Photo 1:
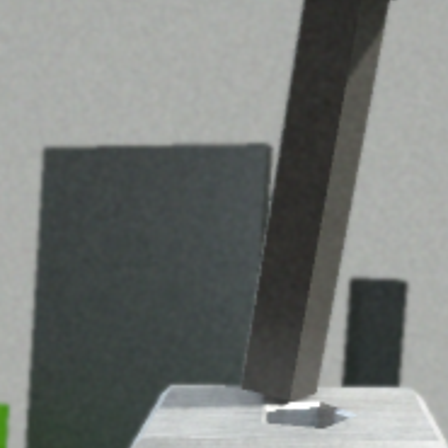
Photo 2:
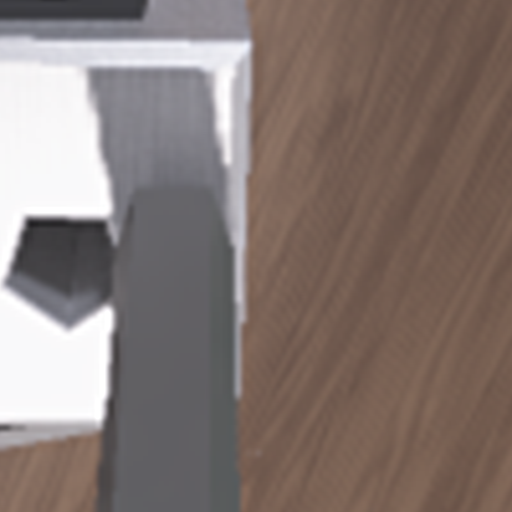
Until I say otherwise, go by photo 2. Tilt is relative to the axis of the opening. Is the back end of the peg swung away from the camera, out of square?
Yes
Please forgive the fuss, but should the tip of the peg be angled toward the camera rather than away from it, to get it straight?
No
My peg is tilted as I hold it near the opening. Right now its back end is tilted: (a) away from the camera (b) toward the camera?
a
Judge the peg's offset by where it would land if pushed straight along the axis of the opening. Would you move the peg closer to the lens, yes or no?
No
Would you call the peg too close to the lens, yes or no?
Yes
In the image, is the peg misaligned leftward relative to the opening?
No
